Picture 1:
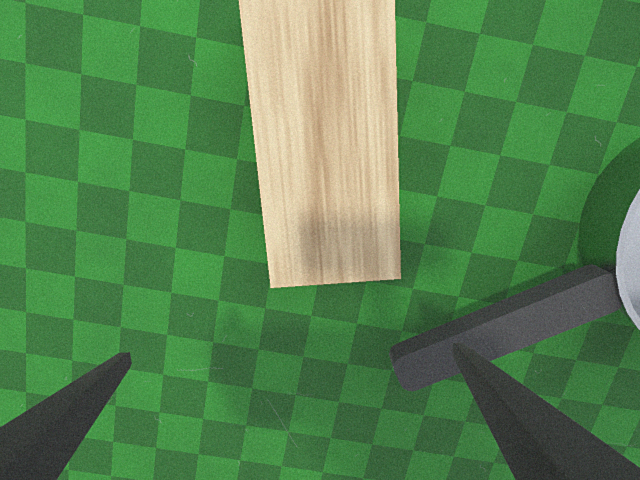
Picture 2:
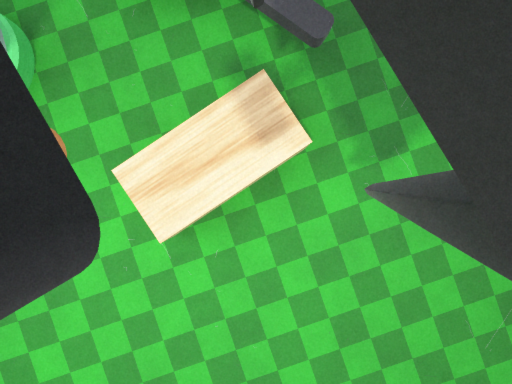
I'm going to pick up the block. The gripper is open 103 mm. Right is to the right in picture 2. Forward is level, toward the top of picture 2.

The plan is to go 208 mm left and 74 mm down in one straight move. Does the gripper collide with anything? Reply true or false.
false
